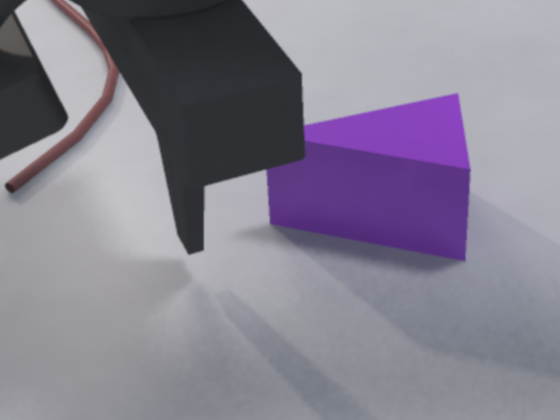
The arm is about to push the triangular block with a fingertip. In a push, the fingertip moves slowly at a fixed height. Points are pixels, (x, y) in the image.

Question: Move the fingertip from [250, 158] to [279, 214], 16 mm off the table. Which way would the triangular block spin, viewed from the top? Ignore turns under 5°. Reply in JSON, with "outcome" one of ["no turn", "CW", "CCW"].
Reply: {"outcome": "CCW"}
